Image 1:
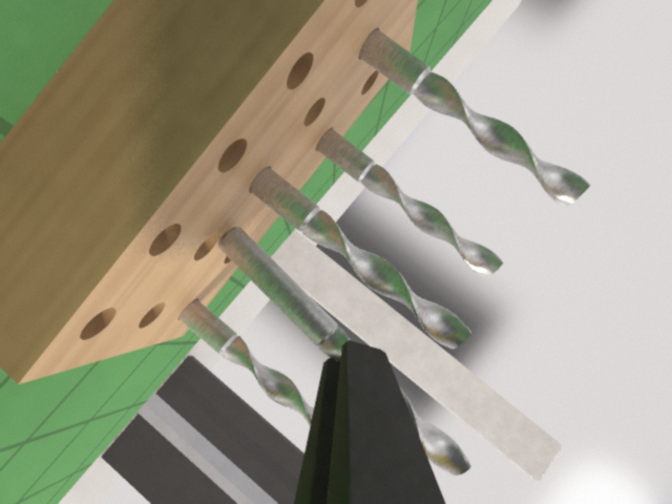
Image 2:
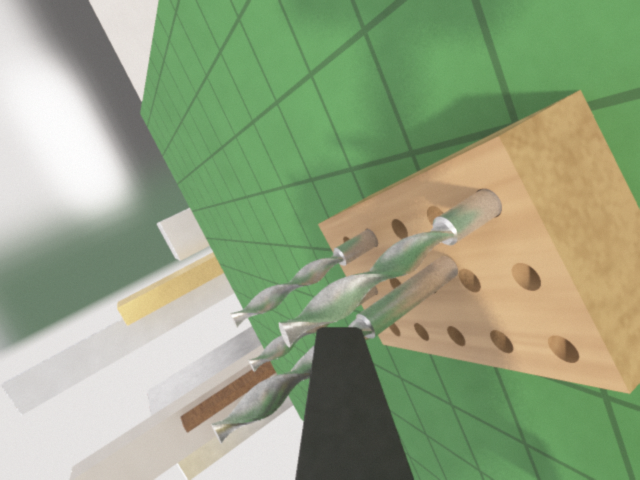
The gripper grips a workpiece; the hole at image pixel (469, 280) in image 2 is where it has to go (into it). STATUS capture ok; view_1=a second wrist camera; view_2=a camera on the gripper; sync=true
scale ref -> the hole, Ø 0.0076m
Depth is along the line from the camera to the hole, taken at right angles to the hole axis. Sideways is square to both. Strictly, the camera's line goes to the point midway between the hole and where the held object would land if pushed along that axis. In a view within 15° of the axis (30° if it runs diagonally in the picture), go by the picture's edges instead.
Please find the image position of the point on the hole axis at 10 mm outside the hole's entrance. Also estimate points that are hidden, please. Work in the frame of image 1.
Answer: [239, 275]
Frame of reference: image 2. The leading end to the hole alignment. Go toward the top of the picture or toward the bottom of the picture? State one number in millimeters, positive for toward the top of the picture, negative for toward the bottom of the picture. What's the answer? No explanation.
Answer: -7
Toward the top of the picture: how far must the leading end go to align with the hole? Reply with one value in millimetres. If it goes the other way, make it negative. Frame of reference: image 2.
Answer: -7
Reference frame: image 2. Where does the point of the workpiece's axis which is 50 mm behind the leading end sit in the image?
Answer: [312, 364]
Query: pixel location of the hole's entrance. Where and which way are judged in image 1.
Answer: [206, 247]
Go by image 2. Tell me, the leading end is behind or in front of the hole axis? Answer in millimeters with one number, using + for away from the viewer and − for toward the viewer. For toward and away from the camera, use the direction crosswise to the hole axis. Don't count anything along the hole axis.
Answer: 3
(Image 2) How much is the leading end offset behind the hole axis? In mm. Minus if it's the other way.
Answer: 3
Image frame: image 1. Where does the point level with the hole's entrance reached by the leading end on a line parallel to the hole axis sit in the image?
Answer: [226, 234]
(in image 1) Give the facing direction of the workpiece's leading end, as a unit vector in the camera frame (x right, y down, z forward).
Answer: [-0.71, -0.70, 0.09]
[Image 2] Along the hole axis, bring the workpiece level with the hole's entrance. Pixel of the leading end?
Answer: [450, 265]
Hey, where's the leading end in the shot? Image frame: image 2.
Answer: [449, 265]
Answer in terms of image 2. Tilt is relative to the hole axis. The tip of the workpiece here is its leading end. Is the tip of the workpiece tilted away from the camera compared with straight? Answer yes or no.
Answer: yes
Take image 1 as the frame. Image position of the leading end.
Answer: [227, 235]
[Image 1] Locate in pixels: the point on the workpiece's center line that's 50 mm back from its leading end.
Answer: [378, 387]
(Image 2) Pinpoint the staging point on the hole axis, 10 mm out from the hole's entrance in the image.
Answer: [444, 298]
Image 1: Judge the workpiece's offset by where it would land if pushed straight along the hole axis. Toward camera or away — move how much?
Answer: 5 mm toward the camera.
